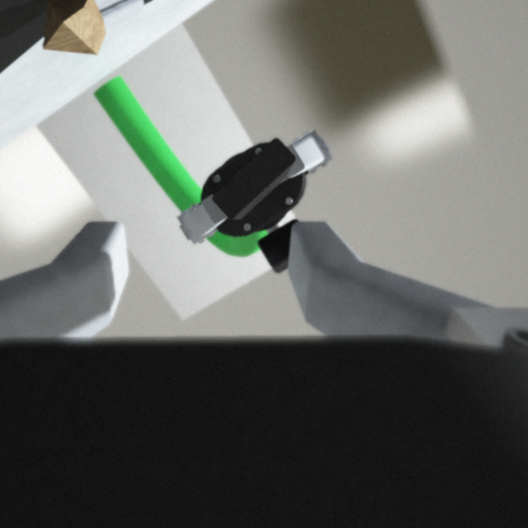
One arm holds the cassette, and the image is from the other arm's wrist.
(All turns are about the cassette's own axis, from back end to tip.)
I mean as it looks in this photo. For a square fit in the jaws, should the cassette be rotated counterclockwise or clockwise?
clockwise
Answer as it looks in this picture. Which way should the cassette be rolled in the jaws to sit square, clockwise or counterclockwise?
clockwise
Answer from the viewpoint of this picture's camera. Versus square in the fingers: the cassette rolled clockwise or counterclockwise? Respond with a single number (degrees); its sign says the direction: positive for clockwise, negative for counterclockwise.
-11
